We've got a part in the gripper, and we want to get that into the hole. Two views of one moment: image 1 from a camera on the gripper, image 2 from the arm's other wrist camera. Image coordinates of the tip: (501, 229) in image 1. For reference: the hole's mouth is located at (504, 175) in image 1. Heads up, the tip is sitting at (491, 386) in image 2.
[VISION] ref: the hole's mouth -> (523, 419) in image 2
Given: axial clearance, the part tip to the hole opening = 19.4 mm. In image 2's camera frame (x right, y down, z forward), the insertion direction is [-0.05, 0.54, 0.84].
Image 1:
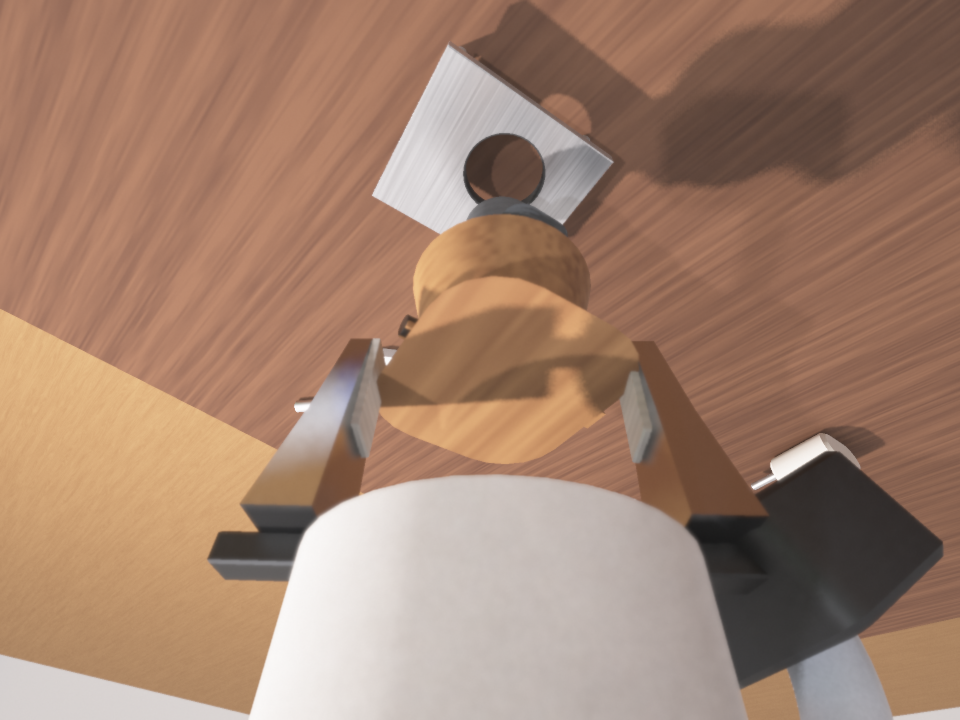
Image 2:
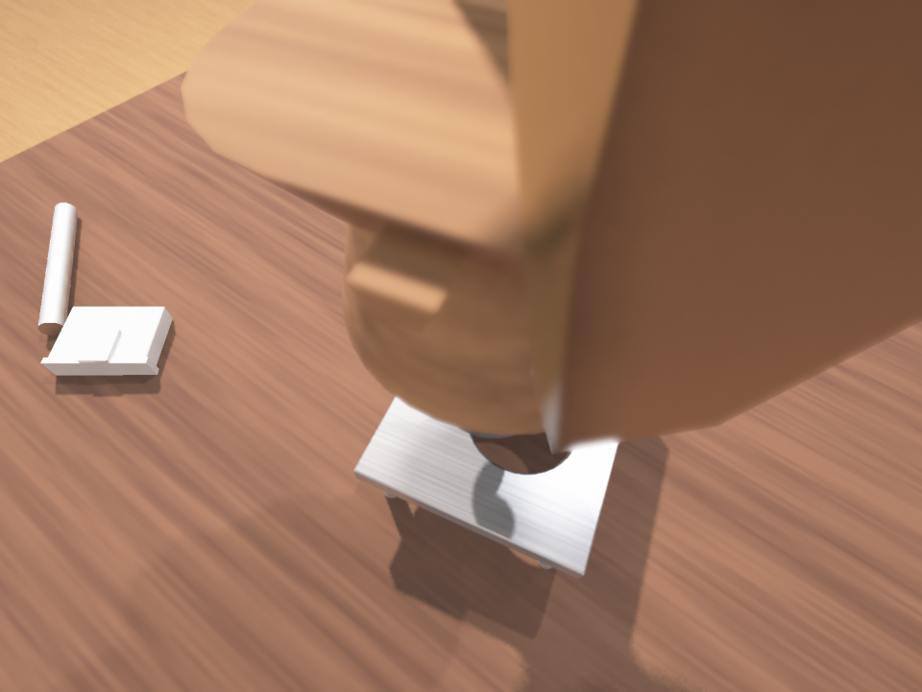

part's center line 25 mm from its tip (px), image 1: (501, 274)
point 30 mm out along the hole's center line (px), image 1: (503, 216)
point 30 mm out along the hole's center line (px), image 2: (546, 356)
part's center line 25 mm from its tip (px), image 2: (499, 319)
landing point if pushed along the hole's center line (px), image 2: (483, 423)
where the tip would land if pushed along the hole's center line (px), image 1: (502, 203)

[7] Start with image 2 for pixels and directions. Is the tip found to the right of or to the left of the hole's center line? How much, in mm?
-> left, 9 mm

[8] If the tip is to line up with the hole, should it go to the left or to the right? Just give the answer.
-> right

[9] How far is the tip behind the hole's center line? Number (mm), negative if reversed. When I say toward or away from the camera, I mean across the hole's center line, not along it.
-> -4

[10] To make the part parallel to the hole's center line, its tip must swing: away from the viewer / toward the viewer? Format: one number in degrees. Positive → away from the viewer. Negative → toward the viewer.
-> -1

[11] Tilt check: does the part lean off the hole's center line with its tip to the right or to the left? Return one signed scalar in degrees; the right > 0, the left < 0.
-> 2

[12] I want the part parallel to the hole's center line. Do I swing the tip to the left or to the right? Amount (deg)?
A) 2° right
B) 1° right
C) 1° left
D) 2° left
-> D
